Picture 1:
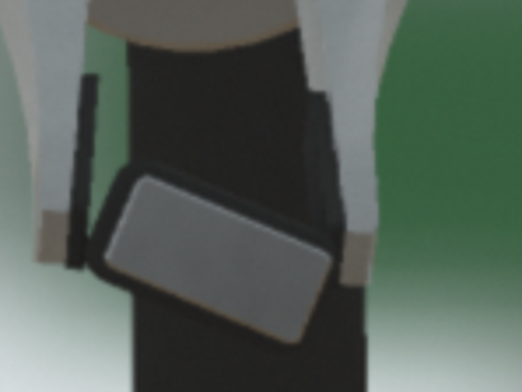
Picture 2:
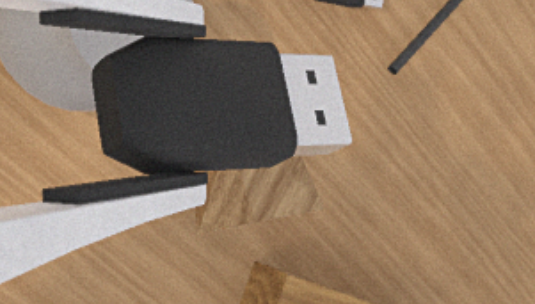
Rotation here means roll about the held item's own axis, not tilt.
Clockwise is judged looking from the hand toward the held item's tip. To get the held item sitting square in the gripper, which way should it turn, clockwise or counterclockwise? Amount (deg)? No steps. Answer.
19° clockwise

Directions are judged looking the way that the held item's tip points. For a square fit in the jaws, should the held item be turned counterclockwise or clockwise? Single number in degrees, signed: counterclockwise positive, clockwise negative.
-19

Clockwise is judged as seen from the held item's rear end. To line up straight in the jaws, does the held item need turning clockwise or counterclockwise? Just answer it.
Clockwise

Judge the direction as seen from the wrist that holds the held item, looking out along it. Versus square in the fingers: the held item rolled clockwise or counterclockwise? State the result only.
Counterclockwise

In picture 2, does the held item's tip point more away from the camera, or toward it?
Away
